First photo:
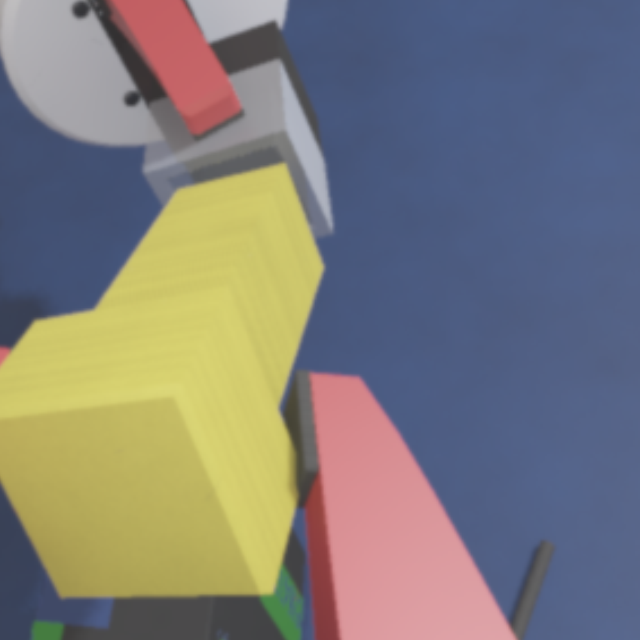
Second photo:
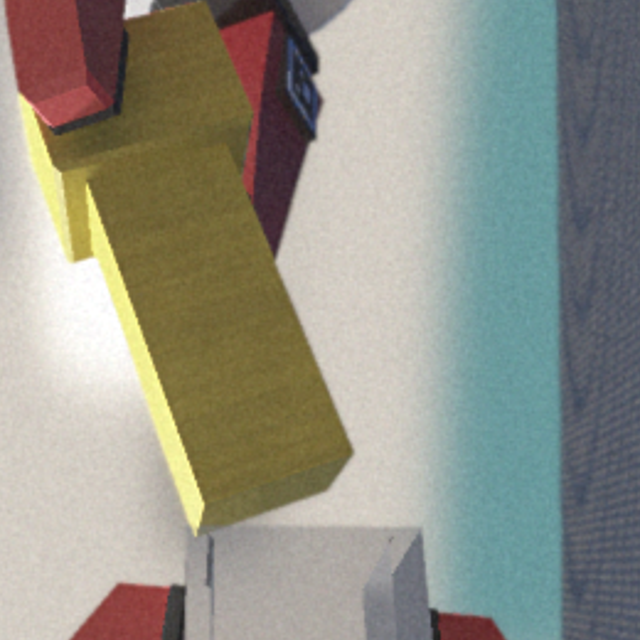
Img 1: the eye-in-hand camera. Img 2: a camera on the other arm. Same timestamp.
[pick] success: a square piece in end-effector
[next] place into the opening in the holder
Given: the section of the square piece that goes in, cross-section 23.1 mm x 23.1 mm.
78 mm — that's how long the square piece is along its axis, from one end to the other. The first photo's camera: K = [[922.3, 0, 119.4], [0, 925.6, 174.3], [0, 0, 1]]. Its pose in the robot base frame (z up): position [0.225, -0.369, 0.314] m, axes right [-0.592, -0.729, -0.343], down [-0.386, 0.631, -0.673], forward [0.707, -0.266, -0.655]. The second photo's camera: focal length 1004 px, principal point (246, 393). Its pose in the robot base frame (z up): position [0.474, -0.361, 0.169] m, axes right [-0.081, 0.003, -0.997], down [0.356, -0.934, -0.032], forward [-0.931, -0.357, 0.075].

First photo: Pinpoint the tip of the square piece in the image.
(249, 228)
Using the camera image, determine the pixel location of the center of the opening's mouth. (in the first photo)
(240, 204)
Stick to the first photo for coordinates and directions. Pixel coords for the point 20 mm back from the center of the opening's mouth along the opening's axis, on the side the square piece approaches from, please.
(242, 273)
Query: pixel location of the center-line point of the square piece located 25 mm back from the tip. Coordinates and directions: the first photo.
(218, 292)
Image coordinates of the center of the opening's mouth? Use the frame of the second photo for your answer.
(293, 561)
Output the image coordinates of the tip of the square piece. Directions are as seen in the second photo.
(271, 497)
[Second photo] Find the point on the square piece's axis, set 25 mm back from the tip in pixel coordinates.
(215, 352)
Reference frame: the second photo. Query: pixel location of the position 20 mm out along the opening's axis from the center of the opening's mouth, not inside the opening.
(289, 435)
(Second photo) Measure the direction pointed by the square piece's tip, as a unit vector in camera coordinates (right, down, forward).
[0.35, 0.89, -0.28]
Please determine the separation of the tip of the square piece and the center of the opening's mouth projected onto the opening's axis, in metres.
0.0110
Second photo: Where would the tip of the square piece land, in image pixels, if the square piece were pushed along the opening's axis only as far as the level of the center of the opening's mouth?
(272, 567)
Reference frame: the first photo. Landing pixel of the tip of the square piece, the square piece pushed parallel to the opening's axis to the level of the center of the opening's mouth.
(248, 191)
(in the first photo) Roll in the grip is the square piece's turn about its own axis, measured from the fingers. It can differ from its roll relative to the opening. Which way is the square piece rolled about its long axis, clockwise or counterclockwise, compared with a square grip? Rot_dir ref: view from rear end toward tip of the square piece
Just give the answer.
Counterclockwise
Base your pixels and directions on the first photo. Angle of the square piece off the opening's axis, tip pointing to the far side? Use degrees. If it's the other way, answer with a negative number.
17
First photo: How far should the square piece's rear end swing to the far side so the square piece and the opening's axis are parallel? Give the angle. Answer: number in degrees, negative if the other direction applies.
17
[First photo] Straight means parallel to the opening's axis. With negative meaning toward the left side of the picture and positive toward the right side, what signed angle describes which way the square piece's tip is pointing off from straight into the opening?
+14°
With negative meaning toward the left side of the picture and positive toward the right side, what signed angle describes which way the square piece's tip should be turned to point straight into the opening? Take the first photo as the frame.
-14°
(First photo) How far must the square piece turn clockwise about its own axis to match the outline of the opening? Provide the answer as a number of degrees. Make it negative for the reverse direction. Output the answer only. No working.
1
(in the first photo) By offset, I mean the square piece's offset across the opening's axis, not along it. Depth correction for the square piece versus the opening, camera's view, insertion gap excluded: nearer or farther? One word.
farther
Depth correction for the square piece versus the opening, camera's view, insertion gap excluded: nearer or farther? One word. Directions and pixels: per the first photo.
farther
